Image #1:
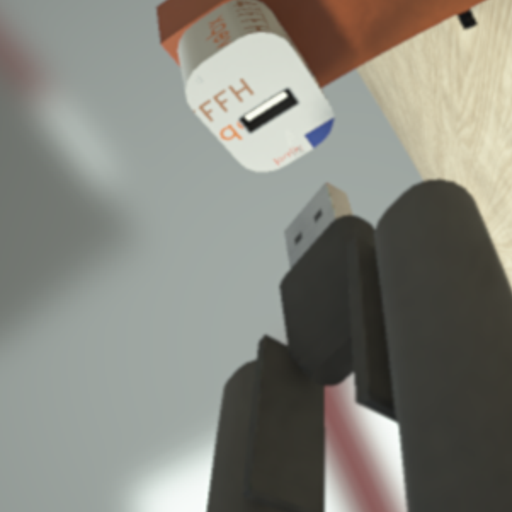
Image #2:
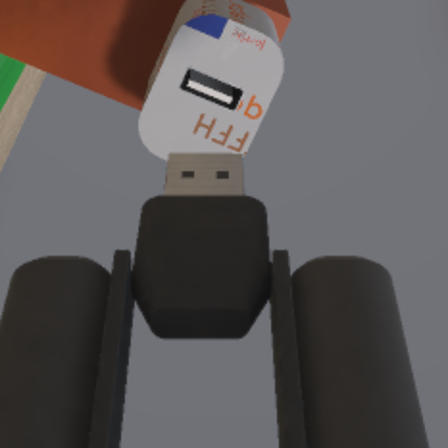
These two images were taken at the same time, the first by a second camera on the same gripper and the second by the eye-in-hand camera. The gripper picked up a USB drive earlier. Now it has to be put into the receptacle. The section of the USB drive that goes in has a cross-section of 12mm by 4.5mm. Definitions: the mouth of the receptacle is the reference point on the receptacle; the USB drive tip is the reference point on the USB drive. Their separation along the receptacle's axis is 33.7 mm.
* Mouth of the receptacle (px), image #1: (268, 110)
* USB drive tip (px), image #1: (314, 212)
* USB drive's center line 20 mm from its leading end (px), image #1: (333, 294)
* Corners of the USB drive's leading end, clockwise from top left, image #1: (325, 180), (347, 192), (304, 241), (283, 231)
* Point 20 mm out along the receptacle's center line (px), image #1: (291, 166)
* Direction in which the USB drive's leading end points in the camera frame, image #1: [-0.16, -0.75, 0.65]
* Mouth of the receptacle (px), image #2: (211, 89)
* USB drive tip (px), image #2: (205, 164)
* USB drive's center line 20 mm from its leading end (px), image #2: (202, 254)
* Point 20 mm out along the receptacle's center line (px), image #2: (210, 130)
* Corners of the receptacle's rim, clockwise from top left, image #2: (188, 67), (244, 90), (234, 111), (179, 88)
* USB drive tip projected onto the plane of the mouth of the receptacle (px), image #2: (208, 87)
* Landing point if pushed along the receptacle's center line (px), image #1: (272, 109)

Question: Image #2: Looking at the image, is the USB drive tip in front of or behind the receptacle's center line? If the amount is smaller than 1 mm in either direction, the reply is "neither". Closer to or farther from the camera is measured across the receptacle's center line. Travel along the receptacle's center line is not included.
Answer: neither

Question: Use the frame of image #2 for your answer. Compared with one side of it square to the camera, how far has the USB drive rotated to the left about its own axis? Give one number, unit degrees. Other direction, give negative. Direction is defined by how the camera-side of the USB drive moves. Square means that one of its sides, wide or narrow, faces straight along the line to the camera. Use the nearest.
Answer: 2

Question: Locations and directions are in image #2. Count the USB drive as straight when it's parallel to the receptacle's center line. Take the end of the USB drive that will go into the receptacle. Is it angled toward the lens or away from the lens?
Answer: Toward the lens

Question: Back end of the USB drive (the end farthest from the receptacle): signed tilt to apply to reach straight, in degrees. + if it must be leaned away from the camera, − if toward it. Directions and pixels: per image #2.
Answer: -10°

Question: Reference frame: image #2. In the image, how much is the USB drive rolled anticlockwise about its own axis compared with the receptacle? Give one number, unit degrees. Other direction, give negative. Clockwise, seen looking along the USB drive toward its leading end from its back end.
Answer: 24

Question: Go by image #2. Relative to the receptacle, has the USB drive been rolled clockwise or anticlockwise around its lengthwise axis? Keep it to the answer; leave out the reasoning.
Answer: Anticlockwise

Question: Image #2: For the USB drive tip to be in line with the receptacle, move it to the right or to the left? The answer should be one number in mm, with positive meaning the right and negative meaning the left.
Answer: 0.7
